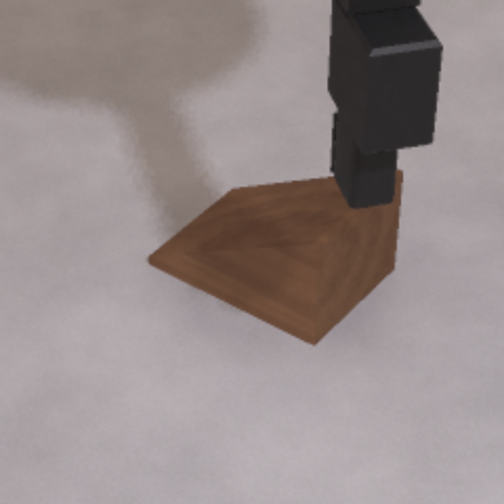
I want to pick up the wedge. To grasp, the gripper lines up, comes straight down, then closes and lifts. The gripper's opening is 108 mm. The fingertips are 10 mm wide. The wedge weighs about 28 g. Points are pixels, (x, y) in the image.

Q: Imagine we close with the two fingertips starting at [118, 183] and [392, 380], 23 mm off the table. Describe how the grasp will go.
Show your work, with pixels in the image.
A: Way in: clear.
Between the pads: nothing. They close 2 mm to the side of it.
Answer: The fingers miss it, and close on air.
